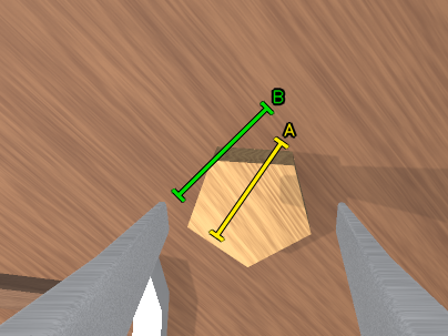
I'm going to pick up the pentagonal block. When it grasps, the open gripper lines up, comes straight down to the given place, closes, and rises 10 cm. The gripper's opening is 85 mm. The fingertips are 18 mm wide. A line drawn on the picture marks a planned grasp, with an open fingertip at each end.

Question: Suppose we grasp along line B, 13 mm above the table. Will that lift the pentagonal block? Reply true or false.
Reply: false
